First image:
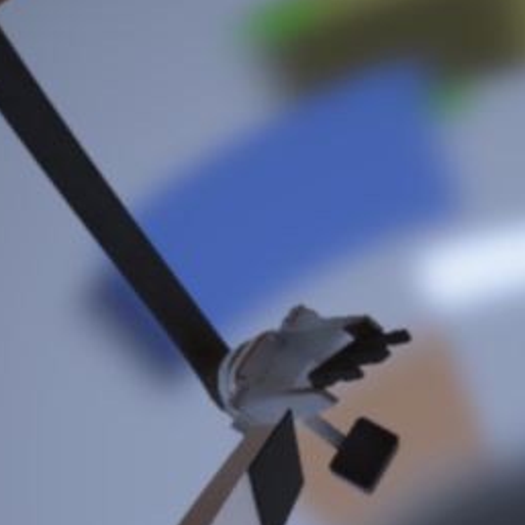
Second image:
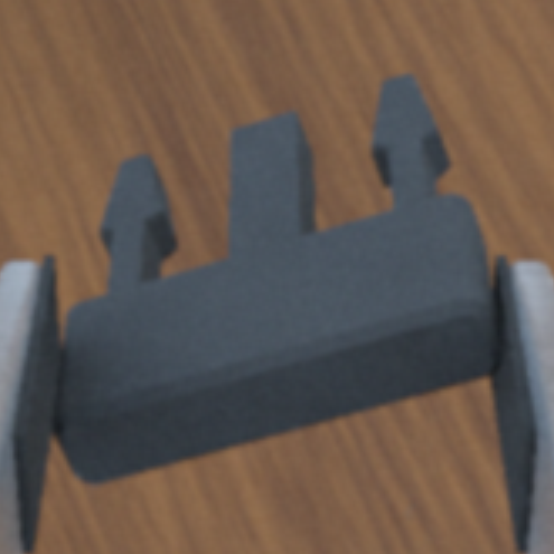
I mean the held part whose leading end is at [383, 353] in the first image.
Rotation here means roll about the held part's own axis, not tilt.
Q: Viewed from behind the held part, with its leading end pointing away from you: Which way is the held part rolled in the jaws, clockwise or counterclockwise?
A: counterclockwise
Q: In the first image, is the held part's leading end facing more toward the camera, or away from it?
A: toward
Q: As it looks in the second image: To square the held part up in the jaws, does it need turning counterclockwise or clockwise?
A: clockwise
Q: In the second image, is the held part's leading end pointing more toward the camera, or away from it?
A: away
